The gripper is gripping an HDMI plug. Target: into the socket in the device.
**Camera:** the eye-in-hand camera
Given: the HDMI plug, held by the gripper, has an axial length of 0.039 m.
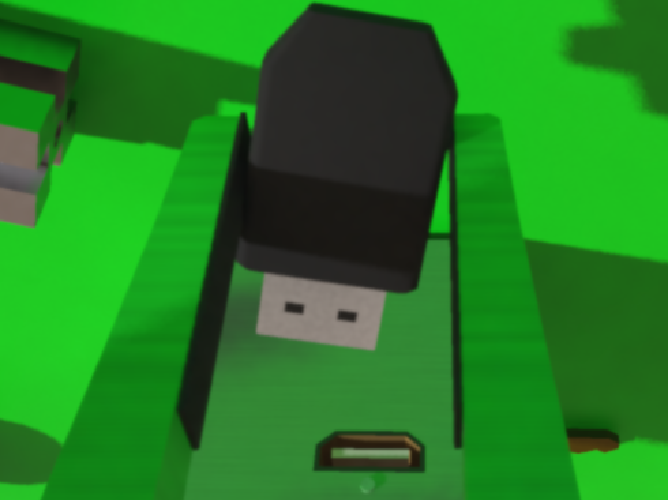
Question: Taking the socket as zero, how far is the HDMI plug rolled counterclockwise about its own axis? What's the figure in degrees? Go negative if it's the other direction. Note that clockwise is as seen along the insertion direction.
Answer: 1
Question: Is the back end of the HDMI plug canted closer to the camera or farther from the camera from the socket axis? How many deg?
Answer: 22 degrees farther
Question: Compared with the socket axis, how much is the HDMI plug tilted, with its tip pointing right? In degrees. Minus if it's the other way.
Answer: -16
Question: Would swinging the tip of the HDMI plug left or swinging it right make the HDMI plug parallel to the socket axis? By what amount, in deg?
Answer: 16 degrees right
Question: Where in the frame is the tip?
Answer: (316, 333)
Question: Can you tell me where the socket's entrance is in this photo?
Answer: (370, 451)
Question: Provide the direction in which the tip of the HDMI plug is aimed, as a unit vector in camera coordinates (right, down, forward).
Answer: [-0.19, 0.92, 0.35]
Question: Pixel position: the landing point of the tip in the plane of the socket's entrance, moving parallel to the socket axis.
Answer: (337, 457)
